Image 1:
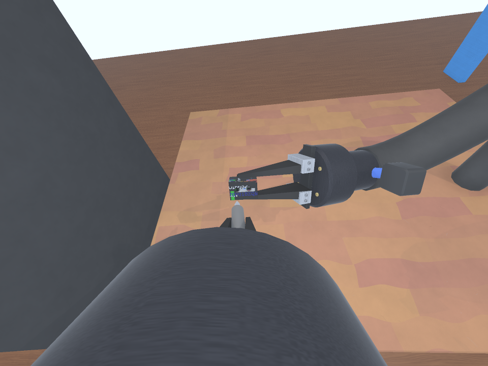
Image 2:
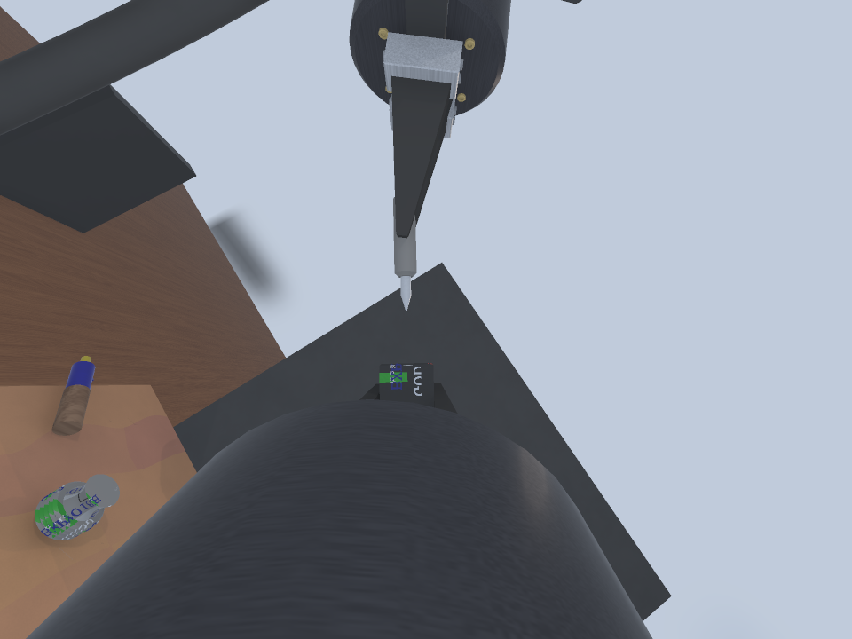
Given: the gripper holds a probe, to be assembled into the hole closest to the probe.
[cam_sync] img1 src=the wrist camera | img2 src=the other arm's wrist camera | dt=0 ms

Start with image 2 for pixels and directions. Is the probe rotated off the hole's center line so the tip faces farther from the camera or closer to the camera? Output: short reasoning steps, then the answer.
Tip at [406, 310]
30 mm back along its center line: [405, 251]
If it were straight, that would be at [405, 252]
The difference has a component of 1.3 px closer to the camera
At about 0.65 px/mm, that's 1.3 / 0.65 = 2.0 mm
Its rear end leans asin(2.0 / 30) = 4° that way, so its tip points farther from the camera
So: farther
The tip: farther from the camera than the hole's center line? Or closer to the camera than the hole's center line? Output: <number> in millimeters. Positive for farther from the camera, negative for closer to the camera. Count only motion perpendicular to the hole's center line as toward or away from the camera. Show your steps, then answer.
Image 2: tip at [406, 310], hole at [410, 363]
Image 1: tip at [237, 201], hole at [237, 189]
Let g be the gap along the axis, d the offset away from image 2's camera, and s the offset to the right in image 2
s ≈ -1.7 mm
In image 2 it looks 26.3 mm out along the axis: 1.0 g = 26.3
In image 1 it looks 1.3 mm across the axis (right is positive): -0.98 d - 0.19 s = 1.3
Solving: g = 26.3 mm, d = -1.0 mm
So: -1.0
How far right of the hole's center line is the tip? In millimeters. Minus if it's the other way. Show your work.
Tip at [406, 310], hole at [410, 363]
Gap along the axis ≈ 26.3 mm
Pushed straight in, it lands at [407, 363]
Its miss has a component of 3.5 px left
Scale that way ≈ 2.04 px/mm
Offset = 3.5 / 2.04 = 1.7 mm
So: -1.7
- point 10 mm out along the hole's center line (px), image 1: [236, 193]
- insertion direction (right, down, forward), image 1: [0.01, -0.35, 0.94]
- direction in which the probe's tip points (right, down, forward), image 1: [-0.06, -0.35, 0.94]
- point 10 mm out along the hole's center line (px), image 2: [410, 343]
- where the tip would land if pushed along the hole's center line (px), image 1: [238, 191]
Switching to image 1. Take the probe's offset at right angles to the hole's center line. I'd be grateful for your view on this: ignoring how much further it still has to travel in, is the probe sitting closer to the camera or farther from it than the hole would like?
farther
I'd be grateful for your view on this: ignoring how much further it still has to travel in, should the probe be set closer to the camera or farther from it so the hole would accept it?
closer
